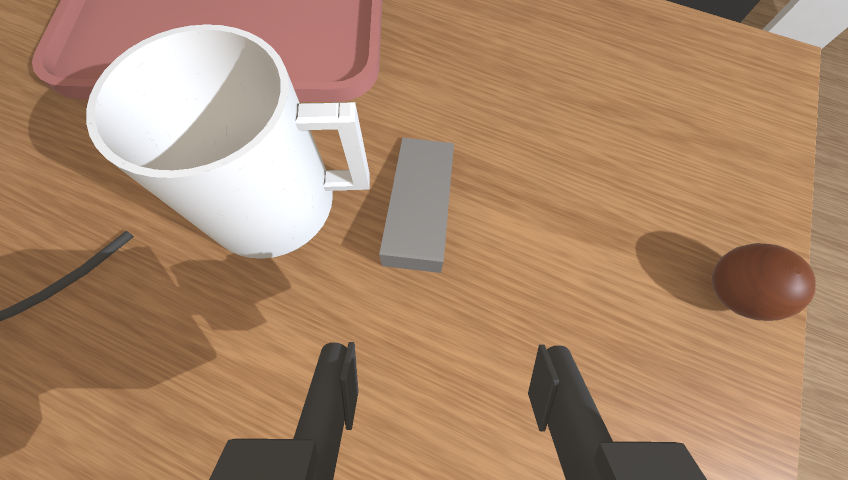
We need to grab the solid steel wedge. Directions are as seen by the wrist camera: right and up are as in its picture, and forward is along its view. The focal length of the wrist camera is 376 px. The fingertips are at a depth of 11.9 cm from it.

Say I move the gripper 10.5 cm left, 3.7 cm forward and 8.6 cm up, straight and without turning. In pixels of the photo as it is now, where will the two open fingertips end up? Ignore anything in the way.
(119, 128) and (255, 131)

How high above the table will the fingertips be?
10.1 cm

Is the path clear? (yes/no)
no
